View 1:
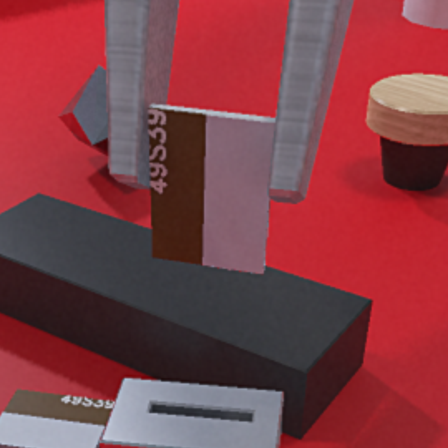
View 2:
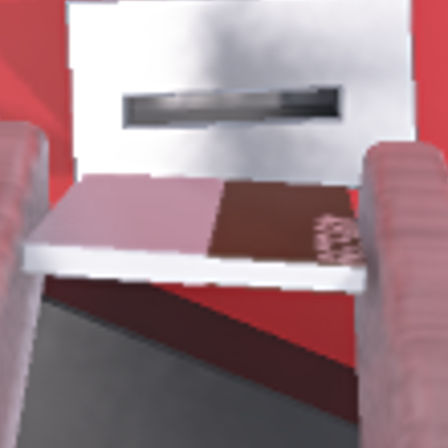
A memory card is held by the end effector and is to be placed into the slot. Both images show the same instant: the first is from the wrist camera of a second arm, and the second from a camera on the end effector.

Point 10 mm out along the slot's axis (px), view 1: x=200, y=379
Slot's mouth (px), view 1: x=201, y=411
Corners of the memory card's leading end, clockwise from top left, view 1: x=155, y=253, x=264, y=269, x=262, y=274, x=152, y=258

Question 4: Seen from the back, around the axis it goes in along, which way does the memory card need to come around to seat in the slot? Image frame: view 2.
Counterclockwise

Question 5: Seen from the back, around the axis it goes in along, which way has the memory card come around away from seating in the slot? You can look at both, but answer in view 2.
Clockwise
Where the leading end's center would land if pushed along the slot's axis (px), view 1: x=209, y=406
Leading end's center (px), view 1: x=208, y=263
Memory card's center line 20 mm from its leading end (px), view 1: x=210, y=174
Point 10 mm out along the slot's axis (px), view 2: x=233, y=119
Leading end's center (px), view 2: x=215, y=189
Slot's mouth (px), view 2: x=233, y=108

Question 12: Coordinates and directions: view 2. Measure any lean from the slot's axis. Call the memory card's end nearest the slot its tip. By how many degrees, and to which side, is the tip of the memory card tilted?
2.1° to the right

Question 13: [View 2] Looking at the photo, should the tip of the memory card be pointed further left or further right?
It should be pointed further left.
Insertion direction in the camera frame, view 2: [0.01, -0.01, 1.00]

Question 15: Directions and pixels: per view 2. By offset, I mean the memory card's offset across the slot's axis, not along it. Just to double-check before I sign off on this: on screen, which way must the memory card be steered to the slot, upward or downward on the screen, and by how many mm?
Upward, 2 mm

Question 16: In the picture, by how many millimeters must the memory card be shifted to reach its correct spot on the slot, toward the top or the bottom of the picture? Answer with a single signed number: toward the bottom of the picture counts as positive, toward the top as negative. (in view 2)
-2 mm

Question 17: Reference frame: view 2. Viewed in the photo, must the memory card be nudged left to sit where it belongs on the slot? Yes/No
No
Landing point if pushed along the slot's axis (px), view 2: x=219, y=126
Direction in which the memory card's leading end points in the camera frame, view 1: [-0.02, 0.74, 0.67]
